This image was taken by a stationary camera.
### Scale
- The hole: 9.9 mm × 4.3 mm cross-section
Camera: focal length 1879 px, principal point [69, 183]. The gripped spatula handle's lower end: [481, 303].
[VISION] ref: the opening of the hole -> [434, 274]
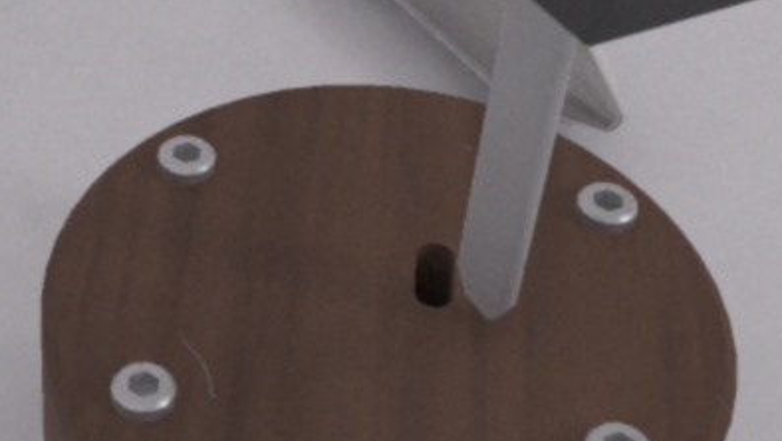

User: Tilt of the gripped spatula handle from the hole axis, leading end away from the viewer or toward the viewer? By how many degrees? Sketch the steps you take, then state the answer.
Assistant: If it were straight, the gripped spatula handle would be seen about 44° from end-on
It's seen about 37° from end-on
Its tail end leans 44 - 37 = 7° toward the viewer, so its leading end points away from the viewer
Answer: 7° away
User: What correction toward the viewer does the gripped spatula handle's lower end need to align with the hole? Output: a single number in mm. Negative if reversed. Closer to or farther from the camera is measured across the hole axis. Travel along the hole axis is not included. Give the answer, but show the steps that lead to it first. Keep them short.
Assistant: Leading end at [481, 303], hole at [434, 274]
Gap along the axis ≈ 1.6 mm
Pushed straight in, it lands at [479, 313]
Its miss has a component of 28.4 px toward the viewer
Scale that way ≈ 6.61 px/mm
Offset = 28.4 / 6.61 = 4.3 mm
Answer: -4.3
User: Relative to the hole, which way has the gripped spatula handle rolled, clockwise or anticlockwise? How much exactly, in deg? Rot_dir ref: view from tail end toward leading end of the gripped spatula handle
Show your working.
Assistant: Across its leading end, its midline runs from [467, 287] to [496, 319]
Matched to the hole, that would run from [482, 284] to [481, 321]
So it's rolled about 40° anticlockwise
Answer: 40° anticlockwise
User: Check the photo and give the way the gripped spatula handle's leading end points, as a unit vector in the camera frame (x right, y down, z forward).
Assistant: [0.05, 0.63, 0.77]
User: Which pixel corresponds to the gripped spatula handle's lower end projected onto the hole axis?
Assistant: [436, 264]
